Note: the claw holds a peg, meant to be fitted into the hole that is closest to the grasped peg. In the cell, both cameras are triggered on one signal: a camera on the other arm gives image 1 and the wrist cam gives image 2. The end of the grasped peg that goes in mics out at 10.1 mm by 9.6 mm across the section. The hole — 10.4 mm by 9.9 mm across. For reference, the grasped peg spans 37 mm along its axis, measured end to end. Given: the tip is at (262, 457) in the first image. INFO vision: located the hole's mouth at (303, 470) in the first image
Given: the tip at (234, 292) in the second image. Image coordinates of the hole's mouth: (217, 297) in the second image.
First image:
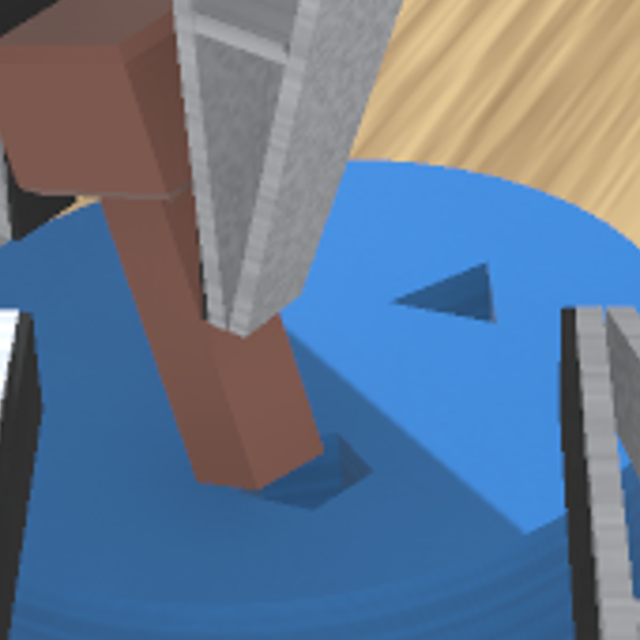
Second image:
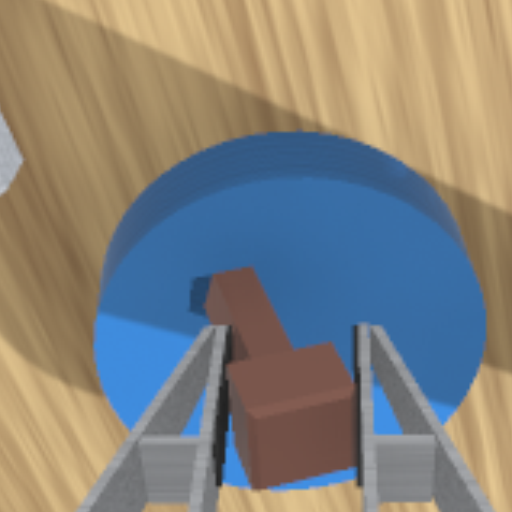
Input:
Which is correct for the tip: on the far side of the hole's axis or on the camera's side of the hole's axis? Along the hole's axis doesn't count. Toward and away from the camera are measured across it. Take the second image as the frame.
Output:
camera's side
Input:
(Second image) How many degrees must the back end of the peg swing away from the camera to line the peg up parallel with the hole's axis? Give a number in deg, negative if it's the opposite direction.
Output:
+1
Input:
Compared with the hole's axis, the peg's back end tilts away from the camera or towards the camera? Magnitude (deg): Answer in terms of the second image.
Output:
1° towards
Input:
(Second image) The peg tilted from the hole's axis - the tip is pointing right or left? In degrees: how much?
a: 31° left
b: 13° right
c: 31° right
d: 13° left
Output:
d
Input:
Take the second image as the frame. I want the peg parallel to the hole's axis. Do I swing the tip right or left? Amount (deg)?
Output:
13° right
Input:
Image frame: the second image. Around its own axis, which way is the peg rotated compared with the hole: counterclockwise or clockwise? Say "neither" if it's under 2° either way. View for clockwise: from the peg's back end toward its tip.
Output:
clockwise
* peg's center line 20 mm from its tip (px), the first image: (184, 223)
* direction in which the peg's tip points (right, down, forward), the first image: [0.25, 0.87, 0.43]
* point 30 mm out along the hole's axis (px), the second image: (222, 423)
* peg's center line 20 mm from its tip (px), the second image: (269, 367)
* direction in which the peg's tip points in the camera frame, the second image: [-0.34, -0.58, 0.74]
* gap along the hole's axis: 1.2 mm
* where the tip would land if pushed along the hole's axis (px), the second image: (234, 287)
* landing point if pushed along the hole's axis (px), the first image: (263, 470)
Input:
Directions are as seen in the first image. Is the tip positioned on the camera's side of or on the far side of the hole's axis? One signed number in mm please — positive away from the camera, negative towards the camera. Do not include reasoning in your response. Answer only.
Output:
+0.6
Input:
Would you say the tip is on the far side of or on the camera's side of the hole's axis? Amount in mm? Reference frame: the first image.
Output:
0.6 mm to the far side
